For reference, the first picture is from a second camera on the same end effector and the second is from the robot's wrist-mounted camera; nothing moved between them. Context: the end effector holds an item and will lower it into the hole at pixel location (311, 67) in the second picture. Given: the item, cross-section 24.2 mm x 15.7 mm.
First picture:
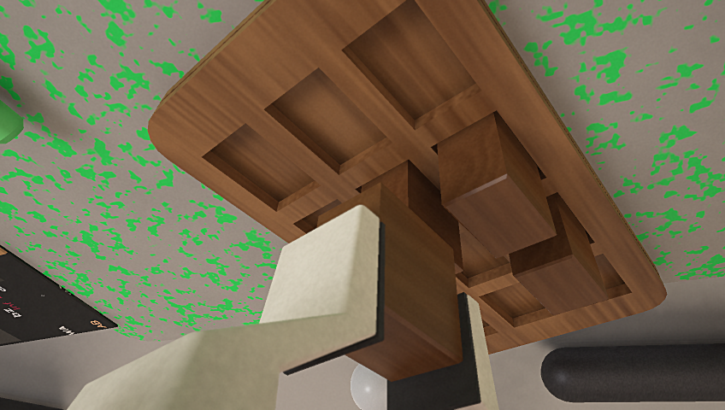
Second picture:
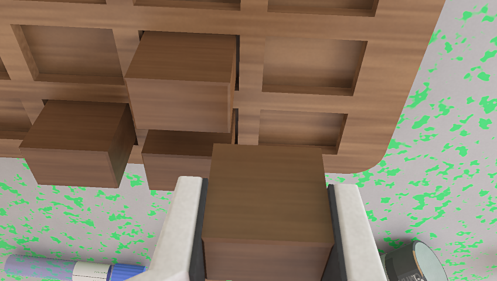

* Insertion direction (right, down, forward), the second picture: [0.03, -0.70, 0.72]
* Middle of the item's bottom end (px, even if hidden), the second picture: (265, 167)
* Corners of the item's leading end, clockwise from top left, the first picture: (323, 214), (380, 182), (449, 246), (393, 270)
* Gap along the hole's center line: 29.2 mm
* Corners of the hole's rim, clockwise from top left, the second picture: (265, 36), (368, 40), (353, 96), (261, 91)
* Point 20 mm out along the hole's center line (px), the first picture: (319, 184)
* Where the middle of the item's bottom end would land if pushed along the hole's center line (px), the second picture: (265, 92)
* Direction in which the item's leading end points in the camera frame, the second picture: [0.03, -0.70, 0.72]
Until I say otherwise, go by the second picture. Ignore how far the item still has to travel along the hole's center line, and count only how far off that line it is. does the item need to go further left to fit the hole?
no
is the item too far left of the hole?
yes
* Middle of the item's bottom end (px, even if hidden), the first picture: (387, 230)
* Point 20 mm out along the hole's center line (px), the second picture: (318, 115)
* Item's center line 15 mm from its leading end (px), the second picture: (265, 219)
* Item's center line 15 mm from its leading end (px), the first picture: (385, 294)
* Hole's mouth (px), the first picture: (329, 126)
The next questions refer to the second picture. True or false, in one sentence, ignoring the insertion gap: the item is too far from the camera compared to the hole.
True, it is too far from the camera.
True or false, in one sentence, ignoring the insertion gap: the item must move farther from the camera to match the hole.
False, it must not move farther from the camera.
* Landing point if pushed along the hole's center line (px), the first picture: (390, 139)
